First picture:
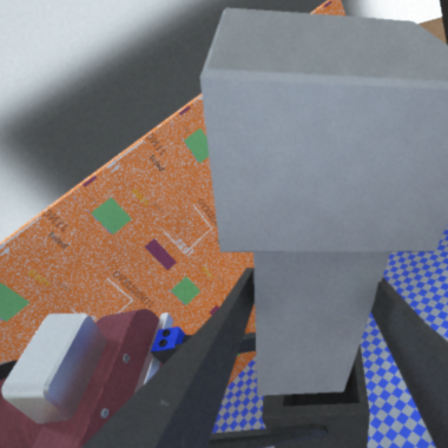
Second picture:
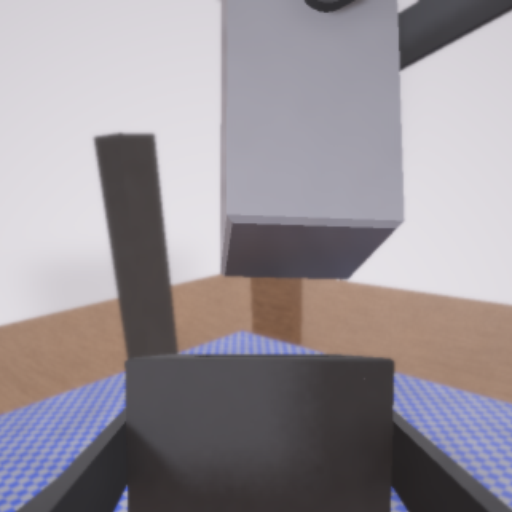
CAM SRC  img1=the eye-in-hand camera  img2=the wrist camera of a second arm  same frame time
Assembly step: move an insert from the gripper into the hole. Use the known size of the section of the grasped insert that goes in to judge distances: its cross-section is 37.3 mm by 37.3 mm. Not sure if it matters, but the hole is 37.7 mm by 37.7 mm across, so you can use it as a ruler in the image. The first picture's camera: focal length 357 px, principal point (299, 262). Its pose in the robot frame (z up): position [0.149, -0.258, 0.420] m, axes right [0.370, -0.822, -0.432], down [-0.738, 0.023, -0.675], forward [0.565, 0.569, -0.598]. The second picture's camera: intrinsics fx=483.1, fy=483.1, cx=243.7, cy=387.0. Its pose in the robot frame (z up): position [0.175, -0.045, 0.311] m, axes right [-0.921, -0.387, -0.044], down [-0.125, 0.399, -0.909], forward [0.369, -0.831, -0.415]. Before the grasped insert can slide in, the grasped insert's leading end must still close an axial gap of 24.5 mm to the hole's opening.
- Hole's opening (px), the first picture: (319, 369)
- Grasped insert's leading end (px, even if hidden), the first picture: (297, 356)
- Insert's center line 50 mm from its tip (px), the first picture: (306, 285)
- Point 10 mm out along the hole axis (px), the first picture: (318, 359)
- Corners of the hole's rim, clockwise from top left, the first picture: (285, 340), (352, 337), (359, 403), (283, 406)
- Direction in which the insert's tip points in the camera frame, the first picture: [-0.07, 0.71, 0.70]
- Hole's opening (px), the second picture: (270, 355)
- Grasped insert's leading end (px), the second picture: (299, 255)
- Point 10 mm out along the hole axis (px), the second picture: (270, 318)
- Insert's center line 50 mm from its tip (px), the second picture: (296, 64)
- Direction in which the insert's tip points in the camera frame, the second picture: [0.00, 1.00, -0.09]
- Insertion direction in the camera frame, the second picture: [0.00, 1.00, 0.08]
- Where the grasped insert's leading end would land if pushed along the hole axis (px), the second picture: (298, 356)
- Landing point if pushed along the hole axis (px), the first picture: (302, 381)
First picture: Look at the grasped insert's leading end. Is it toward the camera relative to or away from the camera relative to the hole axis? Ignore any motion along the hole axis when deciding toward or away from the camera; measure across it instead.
Toward
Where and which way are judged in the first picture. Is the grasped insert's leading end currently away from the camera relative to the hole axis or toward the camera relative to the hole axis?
Toward
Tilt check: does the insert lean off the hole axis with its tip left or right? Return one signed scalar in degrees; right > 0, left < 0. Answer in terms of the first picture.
-10
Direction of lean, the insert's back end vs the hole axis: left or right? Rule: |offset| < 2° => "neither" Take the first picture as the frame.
Right
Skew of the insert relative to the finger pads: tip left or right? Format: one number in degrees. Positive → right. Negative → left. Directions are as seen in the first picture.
-5
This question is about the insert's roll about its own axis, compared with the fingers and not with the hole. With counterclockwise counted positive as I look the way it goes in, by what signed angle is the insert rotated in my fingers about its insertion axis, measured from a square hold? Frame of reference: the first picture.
4°
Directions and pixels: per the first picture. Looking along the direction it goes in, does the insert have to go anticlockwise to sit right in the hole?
No
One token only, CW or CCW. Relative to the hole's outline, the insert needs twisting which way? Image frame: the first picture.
CW
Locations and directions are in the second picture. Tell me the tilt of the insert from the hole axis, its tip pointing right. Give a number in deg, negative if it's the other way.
1
